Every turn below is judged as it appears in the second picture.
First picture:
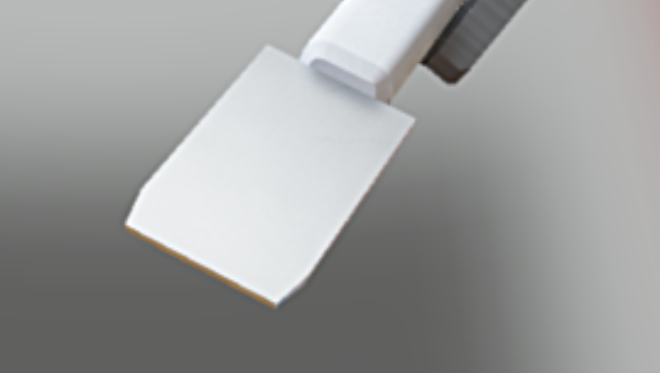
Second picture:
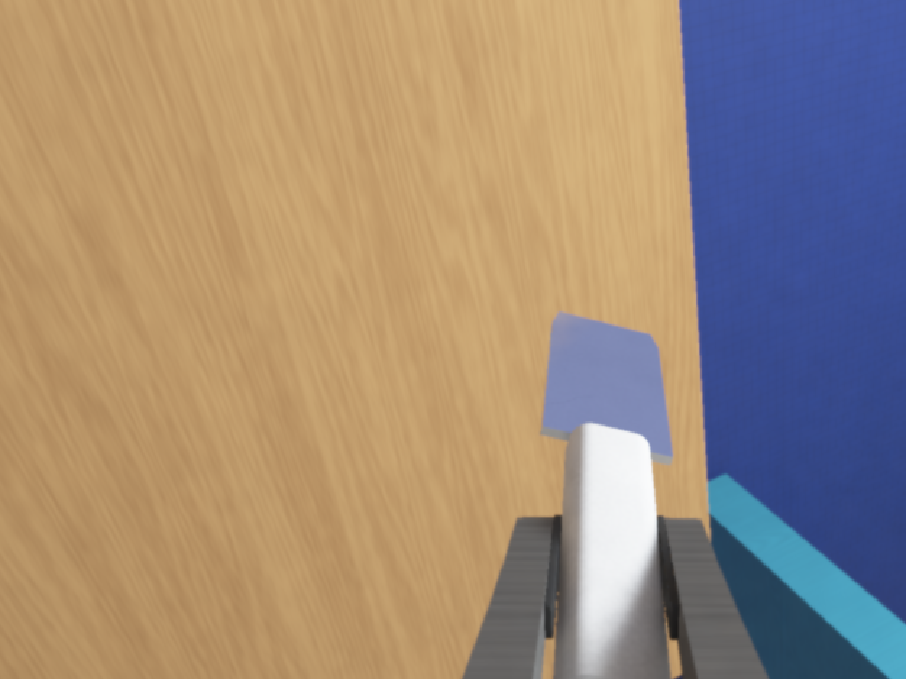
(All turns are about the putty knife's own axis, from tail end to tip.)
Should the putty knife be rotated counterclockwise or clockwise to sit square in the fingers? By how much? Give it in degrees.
Counterclockwise, 15.4 degrees

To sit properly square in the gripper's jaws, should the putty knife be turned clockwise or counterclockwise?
Counterclockwise

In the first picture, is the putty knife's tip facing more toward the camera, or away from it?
Toward
